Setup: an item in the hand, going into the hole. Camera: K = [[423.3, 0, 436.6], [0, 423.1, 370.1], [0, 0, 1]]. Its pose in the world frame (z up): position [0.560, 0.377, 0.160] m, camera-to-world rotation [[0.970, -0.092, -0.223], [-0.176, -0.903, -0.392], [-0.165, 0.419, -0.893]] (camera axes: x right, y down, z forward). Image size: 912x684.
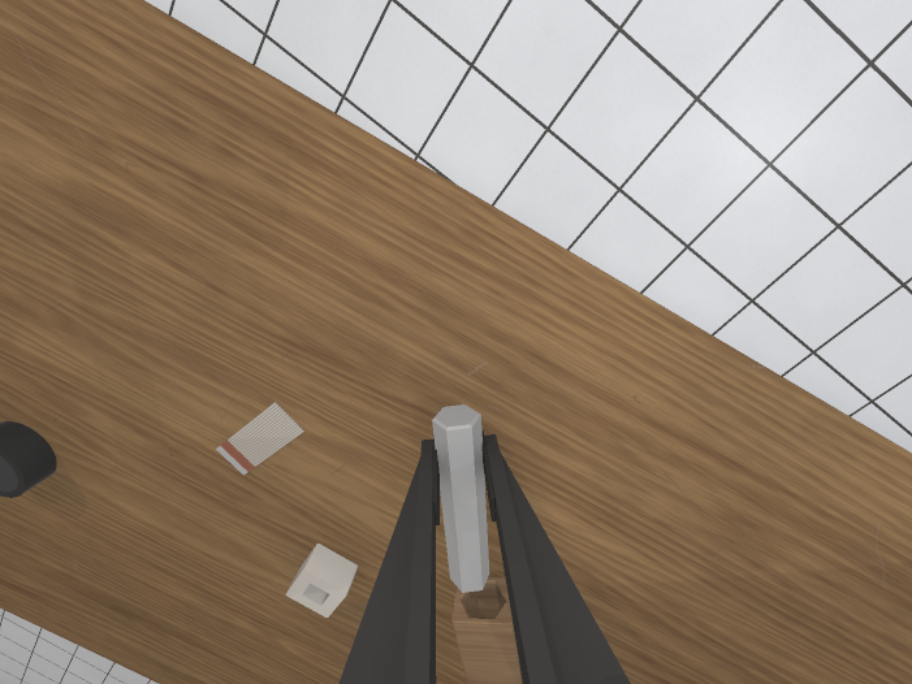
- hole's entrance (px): (483, 598)
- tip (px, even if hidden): (470, 577)
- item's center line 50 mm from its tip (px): (463, 499)
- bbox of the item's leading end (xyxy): [453, 563, 486, 591]
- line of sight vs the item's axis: 38 degrees
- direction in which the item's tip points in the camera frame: [0.09, 0.89, 0.44]
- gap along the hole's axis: 11.7 mm
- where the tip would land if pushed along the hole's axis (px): (473, 594)
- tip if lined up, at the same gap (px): (479, 581)

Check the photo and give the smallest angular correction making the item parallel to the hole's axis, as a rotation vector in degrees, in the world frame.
[-2, 0, 5]

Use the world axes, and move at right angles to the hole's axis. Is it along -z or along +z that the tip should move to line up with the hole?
+z

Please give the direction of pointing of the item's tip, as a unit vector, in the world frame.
[-0.09, -1.00, -0.03]

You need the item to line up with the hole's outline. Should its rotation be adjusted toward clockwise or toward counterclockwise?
It should be adjusted toward clockwise.

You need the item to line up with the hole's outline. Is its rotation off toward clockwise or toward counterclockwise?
It's off toward counterclockwise.

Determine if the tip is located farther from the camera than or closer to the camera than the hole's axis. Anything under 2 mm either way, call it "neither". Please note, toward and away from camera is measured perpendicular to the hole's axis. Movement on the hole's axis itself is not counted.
farther

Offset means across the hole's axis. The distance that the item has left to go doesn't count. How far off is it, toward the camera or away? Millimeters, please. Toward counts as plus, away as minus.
-3.5 mm

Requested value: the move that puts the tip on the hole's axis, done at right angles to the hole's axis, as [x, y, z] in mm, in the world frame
[5.0, 0.0, 2.3]

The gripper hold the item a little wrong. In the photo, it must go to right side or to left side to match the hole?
Right side

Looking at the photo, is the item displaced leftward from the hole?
Yes

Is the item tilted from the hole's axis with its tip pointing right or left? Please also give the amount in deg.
left, 5 degrees

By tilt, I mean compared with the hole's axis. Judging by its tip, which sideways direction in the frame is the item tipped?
Left

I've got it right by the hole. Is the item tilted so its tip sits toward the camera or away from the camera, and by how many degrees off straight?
Tip away from the camera, 3°
